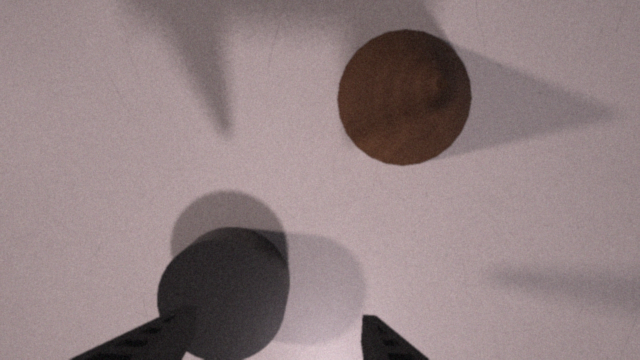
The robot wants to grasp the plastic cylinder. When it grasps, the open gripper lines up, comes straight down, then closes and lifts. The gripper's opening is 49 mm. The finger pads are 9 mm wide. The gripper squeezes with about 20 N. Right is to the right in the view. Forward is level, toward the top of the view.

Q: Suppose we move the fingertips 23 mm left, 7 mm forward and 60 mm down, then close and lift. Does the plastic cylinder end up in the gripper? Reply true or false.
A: false

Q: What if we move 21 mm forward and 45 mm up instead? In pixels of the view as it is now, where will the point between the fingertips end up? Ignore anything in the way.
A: (247, 340)
